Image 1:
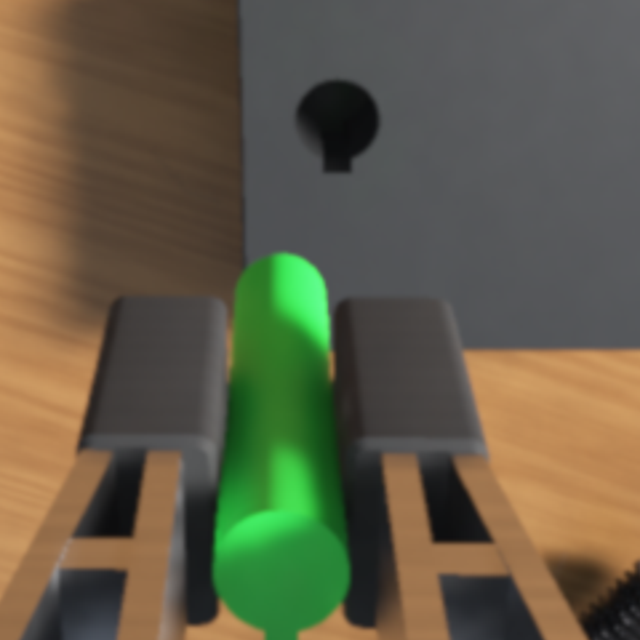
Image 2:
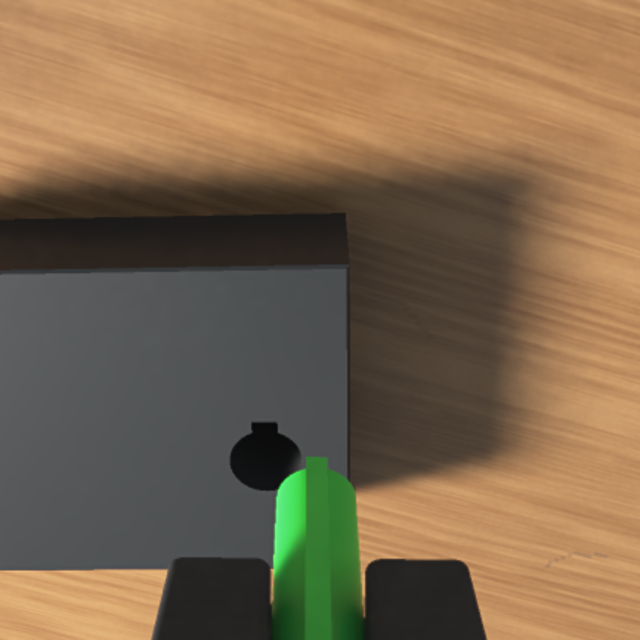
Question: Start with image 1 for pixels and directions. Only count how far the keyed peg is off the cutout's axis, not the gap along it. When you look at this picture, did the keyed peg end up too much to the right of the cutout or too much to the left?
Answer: left
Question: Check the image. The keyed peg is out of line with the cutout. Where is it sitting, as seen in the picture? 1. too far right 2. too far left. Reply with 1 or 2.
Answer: 2
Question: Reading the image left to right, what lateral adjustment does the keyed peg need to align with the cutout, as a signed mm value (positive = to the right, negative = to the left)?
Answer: +7.2 mm
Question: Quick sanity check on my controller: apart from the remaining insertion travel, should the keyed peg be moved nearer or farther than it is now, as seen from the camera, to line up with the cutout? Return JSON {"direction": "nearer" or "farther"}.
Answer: {"direction": "nearer"}
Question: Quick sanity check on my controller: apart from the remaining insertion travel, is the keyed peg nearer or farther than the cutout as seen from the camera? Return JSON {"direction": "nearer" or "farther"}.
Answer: {"direction": "farther"}
